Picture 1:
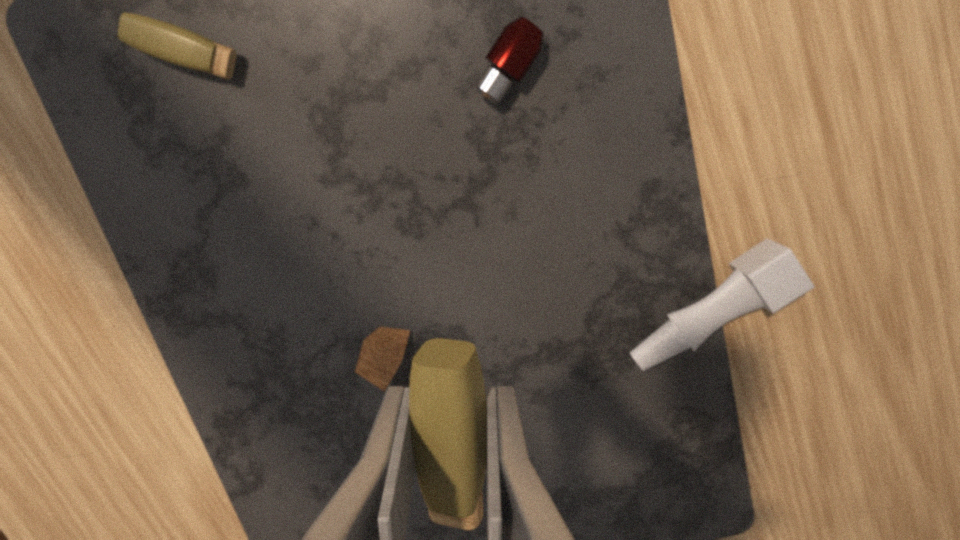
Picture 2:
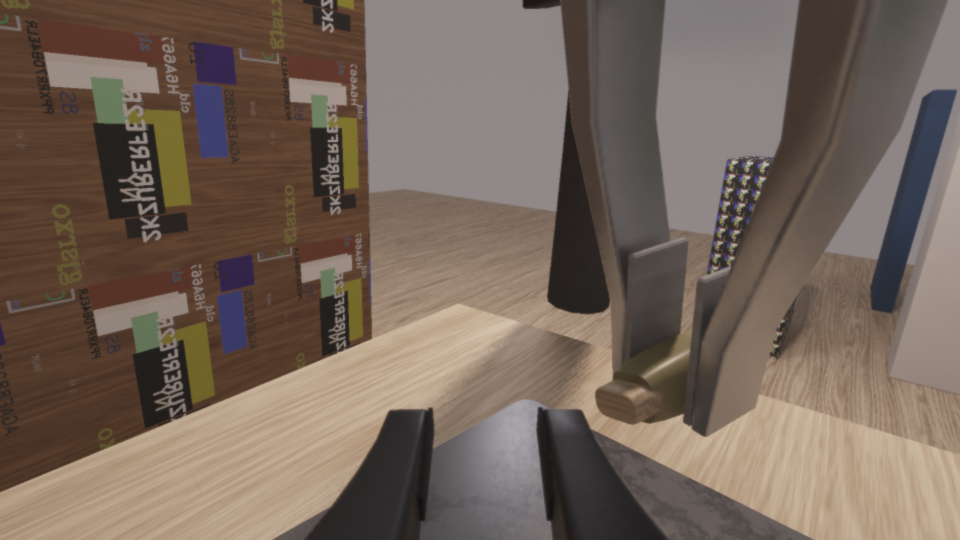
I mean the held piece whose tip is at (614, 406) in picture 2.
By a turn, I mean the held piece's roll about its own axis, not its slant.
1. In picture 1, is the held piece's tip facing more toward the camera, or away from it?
Away
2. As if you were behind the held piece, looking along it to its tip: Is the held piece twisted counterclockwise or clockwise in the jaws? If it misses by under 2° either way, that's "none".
Clockwise
